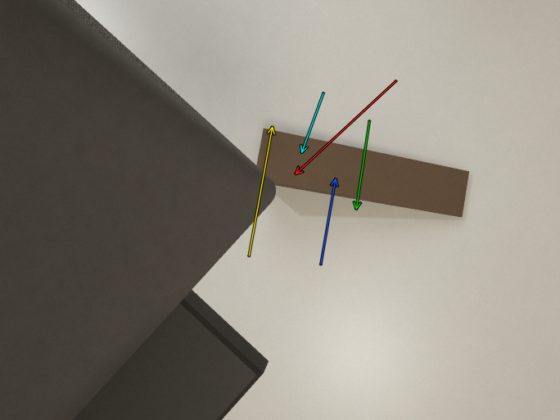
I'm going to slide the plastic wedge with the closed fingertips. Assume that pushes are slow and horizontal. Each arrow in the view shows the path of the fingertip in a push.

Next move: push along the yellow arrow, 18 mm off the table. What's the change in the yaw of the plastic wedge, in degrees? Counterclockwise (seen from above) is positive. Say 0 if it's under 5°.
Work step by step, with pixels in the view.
The push goes from (249, 256) to (272, 127).
In the view, it goes mostly up.
The center of mass is at (338, 170).
The push's line passes left of the center of mass.
Pushing up, left of the center of mass, turns it clockwise.
Answer: -28
